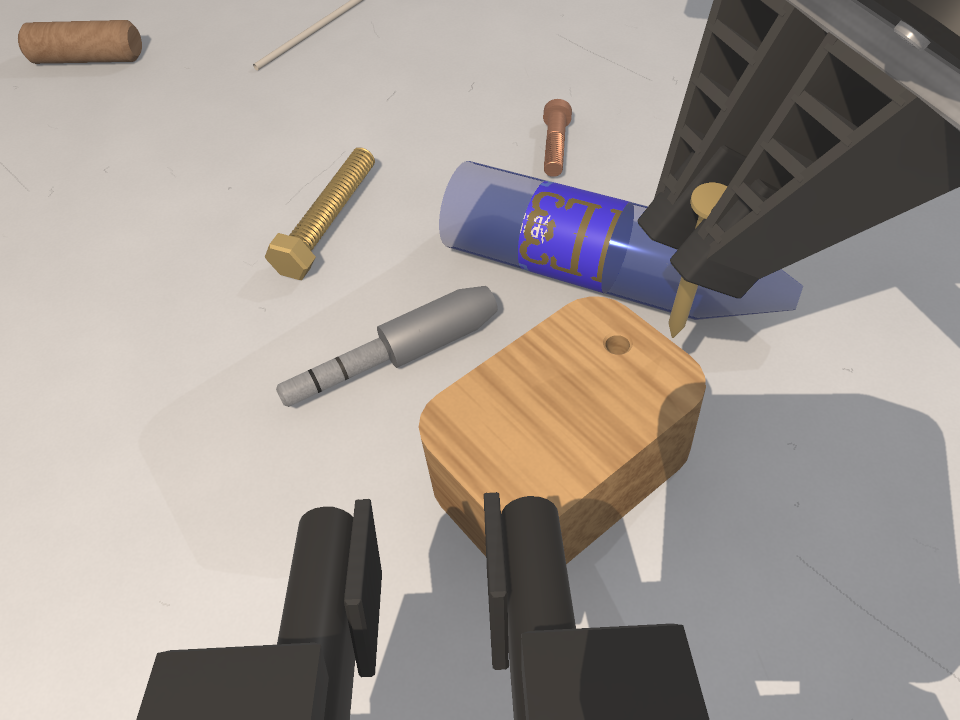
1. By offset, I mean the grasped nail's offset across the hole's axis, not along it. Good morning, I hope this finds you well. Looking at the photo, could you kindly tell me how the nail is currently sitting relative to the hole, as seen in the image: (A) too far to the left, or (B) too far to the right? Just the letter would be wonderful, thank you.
B
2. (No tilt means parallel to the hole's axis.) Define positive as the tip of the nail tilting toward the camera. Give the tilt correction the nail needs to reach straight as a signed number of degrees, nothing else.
6
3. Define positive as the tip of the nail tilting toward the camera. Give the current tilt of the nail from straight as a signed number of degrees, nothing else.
-6
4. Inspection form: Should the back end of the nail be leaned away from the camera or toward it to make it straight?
The back end should be leaned 6° away from the camera.
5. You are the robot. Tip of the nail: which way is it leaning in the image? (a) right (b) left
b
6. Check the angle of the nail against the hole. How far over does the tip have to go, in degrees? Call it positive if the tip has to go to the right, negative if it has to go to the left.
+4°
